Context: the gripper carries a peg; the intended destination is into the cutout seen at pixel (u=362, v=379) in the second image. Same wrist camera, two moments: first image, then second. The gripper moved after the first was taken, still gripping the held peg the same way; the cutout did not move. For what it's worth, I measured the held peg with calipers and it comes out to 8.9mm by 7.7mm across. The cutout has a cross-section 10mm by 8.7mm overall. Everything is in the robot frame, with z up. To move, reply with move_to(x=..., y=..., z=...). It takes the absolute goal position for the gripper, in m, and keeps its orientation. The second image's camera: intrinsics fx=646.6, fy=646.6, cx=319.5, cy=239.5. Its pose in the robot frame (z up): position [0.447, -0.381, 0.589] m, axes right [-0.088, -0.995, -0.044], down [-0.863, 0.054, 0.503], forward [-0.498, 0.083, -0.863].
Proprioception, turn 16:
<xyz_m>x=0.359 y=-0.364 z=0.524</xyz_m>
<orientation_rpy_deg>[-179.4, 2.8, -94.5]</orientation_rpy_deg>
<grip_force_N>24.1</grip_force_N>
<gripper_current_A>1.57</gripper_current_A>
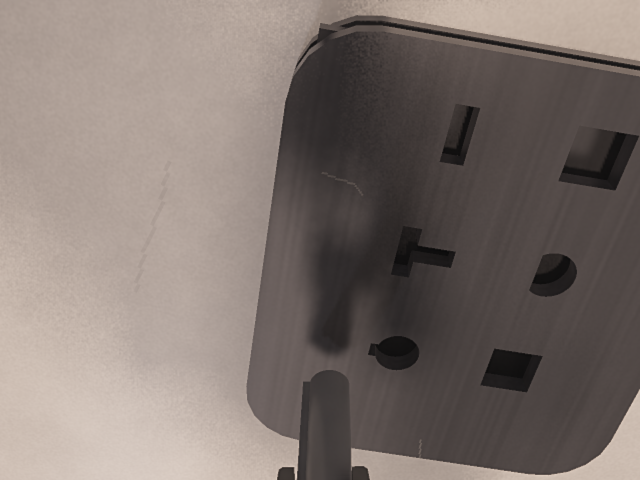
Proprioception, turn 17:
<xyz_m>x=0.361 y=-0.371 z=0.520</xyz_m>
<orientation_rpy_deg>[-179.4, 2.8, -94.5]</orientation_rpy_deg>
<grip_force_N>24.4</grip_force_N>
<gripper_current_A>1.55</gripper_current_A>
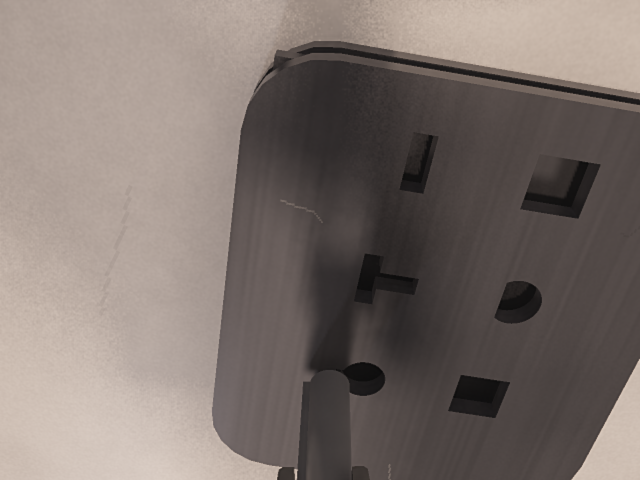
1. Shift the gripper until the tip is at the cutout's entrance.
move_to(x=0.360, y=-0.377, z=0.518)
